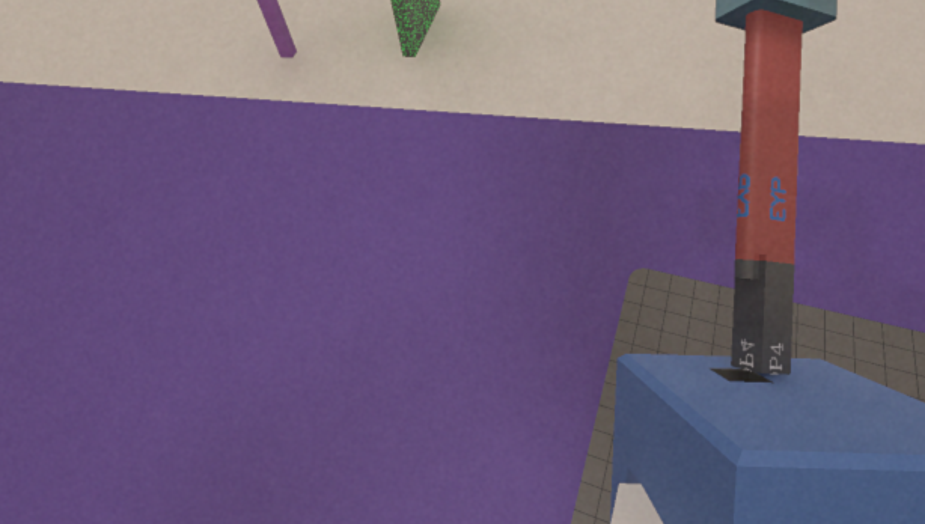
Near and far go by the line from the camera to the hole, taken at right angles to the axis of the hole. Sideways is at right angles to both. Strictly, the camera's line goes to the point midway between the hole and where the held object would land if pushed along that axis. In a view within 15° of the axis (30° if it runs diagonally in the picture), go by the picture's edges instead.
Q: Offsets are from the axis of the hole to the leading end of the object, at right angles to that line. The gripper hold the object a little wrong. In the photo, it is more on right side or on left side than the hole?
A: Right side
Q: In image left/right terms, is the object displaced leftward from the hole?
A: No
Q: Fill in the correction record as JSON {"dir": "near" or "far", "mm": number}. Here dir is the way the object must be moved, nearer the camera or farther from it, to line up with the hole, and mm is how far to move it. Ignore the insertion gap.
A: {"dir": "near", "mm": 1.4}
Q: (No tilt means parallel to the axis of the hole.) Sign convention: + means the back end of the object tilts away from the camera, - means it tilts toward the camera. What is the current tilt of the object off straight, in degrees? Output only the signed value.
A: +8
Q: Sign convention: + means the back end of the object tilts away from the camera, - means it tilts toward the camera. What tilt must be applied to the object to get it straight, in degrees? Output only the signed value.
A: -8
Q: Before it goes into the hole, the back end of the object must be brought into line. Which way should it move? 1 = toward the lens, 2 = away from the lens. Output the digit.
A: 1
